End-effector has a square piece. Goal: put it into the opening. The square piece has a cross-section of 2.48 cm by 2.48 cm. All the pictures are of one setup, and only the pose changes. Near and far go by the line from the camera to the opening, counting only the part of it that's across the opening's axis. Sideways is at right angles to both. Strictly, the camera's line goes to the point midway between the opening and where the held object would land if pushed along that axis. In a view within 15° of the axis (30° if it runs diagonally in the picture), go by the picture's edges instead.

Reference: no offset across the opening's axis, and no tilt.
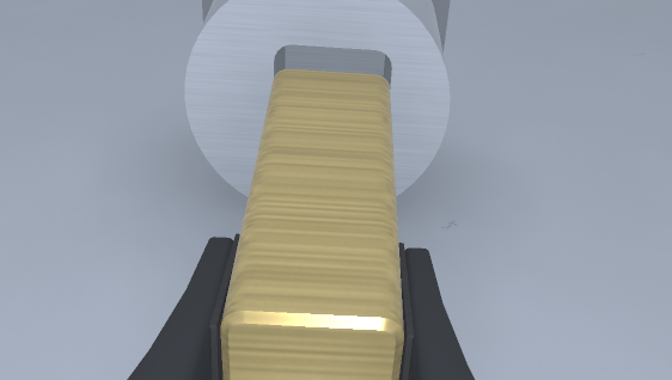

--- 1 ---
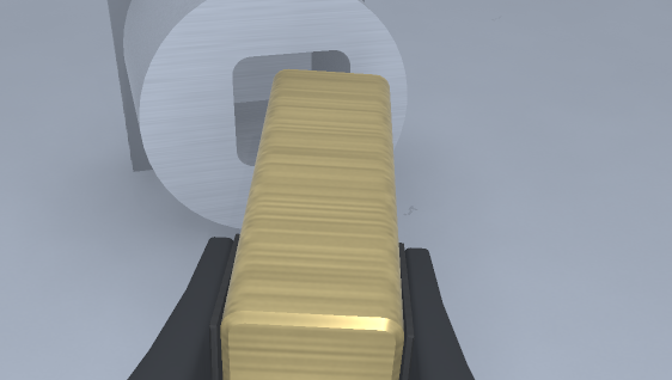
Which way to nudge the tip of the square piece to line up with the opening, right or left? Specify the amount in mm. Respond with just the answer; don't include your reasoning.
Left, 5.6 mm
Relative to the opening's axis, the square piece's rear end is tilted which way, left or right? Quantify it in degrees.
Left, 16 degrees
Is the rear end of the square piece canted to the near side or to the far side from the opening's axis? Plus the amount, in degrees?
Near side, 8 degrees
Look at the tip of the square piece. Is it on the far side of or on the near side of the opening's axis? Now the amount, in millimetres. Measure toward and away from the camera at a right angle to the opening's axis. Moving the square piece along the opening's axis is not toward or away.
Far side, 3.3 mm
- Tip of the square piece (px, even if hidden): (330, 123)

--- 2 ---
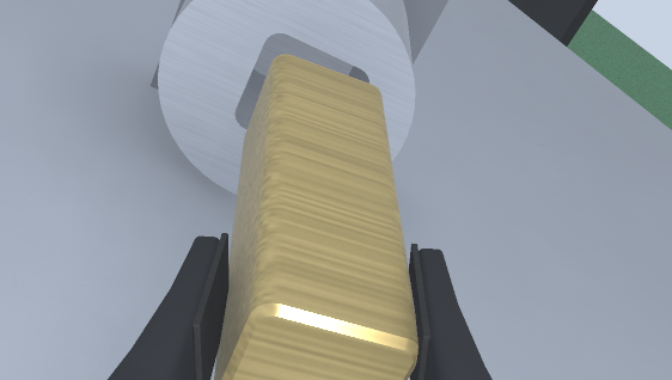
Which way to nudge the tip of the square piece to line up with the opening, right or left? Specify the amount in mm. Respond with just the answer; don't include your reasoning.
Left, 2.9 mm
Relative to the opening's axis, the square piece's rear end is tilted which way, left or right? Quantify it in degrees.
Right, 3 degrees
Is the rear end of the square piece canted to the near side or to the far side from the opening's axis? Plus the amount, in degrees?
Far side, 1 degree
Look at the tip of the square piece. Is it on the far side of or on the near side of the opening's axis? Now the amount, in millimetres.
Near side, 4.3 mm
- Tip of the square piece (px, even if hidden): (311, 117)

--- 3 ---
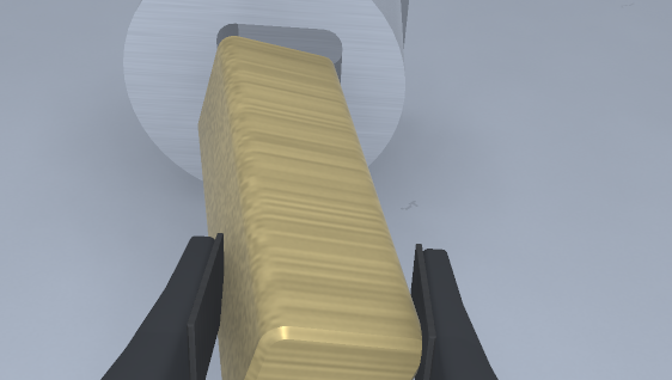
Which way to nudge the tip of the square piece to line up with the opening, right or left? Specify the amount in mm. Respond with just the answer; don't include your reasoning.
Right, 2.6 mm
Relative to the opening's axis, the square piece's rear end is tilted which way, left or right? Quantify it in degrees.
Right, 12 degrees
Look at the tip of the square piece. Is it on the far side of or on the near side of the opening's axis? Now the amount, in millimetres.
Far side, 0.8 mm
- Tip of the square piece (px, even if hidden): (265, 95)

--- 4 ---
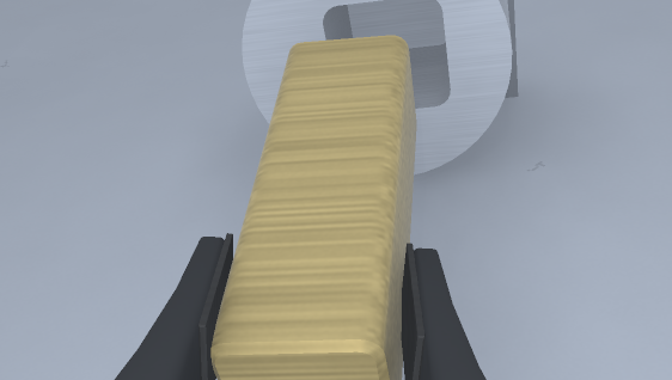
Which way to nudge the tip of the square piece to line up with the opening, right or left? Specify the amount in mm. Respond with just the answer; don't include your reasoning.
Right, 5.7 mm
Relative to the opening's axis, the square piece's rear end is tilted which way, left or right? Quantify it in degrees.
Right, 2 degrees
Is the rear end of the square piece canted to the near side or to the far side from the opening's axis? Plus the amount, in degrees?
Far side, 5 degrees
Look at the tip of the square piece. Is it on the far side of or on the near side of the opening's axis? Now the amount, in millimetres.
Far side, 2.0 mm
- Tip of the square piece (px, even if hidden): (355, 88)

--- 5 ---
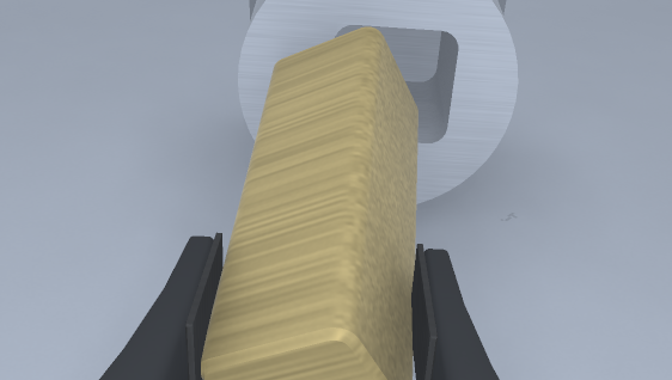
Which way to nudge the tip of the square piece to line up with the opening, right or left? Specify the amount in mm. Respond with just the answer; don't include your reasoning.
Right, 9.7 mm
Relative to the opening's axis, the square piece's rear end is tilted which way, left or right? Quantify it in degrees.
Left, 3 degrees
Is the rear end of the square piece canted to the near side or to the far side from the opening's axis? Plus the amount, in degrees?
Far side, 8 degrees
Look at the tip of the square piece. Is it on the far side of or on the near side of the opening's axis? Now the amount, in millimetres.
Near side, 1.2 mm
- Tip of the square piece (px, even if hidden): (347, 89)

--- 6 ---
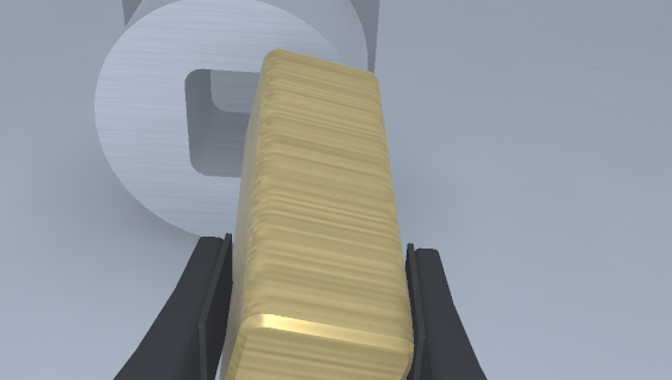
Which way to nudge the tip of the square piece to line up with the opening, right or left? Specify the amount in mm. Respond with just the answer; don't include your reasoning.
Left, 13.1 mm
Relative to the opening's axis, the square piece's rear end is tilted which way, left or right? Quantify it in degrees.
Right, 4 degrees
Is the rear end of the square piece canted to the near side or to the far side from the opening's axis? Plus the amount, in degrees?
Far side, 3 degrees
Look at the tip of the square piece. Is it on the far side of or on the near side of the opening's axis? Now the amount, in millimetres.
Near side, 8.9 mm
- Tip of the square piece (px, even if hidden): (311, 109)

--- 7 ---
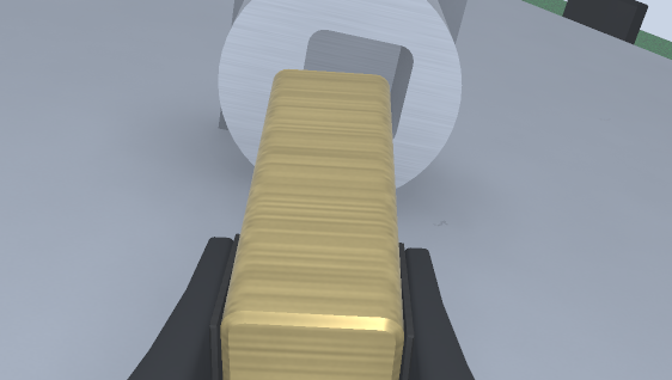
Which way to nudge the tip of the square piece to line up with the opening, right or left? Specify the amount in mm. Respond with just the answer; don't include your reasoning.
Right, 5.3 mm
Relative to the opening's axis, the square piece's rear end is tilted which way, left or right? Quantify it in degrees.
Left, 1 degree
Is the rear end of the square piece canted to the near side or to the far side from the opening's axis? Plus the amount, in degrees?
Far side, 6 degrees
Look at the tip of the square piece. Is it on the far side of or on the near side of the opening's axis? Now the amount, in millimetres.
Near side, 1.7 mm
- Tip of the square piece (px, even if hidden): (330, 123)
